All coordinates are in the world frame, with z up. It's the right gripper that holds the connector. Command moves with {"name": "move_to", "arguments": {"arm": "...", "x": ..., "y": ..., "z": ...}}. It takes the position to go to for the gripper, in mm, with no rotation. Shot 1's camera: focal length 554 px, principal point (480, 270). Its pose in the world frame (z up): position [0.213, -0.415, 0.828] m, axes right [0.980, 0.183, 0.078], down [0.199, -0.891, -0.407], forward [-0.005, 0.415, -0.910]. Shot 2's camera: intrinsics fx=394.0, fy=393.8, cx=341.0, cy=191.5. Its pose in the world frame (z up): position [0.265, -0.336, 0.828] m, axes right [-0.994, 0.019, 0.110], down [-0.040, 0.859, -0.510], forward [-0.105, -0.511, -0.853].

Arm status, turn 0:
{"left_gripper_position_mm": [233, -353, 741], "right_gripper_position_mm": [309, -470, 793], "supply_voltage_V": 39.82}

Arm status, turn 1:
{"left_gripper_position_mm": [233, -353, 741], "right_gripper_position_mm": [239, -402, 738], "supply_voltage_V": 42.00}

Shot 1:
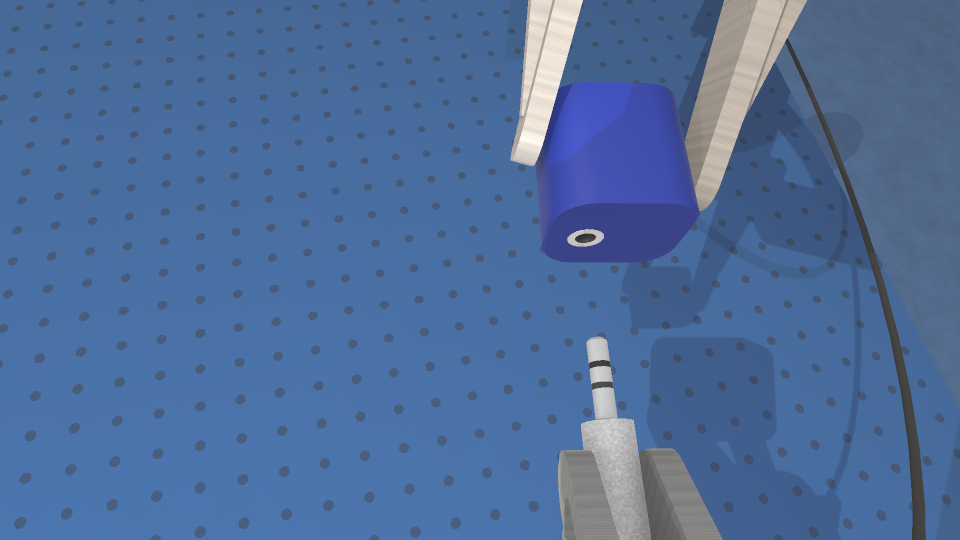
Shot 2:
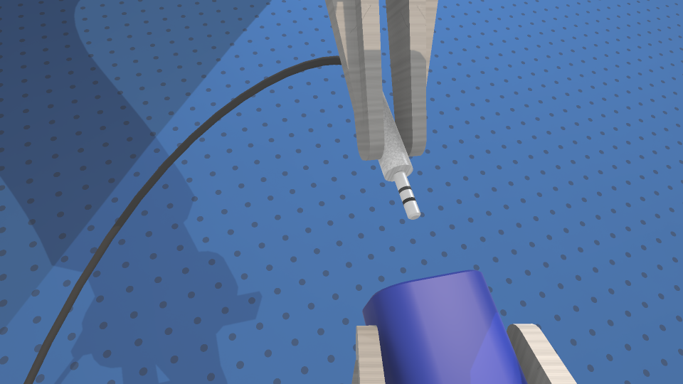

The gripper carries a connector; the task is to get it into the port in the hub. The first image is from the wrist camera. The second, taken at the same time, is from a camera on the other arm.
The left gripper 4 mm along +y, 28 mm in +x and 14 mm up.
{"name": "move_to", "arguments": {"arm": "left", "x": 261, "y": -349, "z": 755}}

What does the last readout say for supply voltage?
42.00 V
